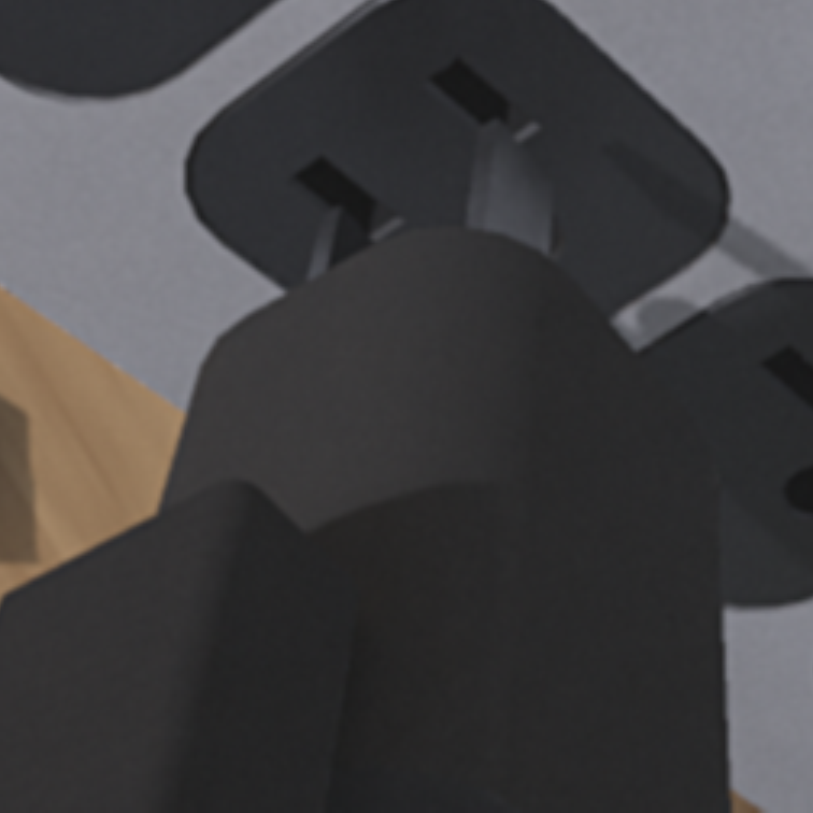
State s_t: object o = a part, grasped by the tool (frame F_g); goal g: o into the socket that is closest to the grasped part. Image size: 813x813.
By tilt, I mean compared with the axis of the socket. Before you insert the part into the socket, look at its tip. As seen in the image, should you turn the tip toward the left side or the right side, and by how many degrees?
The left side, 4 degrees
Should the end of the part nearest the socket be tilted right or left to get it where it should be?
left
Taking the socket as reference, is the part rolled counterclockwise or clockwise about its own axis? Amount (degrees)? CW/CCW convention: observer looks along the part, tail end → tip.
6° clockwise
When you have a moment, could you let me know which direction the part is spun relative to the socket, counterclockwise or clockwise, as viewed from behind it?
Clockwise
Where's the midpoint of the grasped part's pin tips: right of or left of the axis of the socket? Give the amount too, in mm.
1.5 mm right
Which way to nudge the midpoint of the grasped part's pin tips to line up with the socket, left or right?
Left
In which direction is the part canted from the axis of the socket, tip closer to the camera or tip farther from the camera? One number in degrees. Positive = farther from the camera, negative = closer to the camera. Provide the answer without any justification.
4
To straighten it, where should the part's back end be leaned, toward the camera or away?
It should be leaned away from the camera.
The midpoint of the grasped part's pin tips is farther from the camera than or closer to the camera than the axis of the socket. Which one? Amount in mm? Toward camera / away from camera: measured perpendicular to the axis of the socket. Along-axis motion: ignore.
1.4 mm closer
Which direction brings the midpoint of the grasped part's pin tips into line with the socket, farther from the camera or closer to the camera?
Farther
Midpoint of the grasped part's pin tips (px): x=483, y=247
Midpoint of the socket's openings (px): x=462, y=195
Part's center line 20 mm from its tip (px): x=457, y=469
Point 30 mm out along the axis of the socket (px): x=457, y=550
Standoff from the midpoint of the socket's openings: 6.7 mm
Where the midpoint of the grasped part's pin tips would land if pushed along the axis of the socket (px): x=483, y=180
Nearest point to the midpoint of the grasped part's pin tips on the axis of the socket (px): x=461, y=262
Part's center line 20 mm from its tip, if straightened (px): x=483, y=487
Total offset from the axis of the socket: 2.0 mm
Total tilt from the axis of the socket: 6°
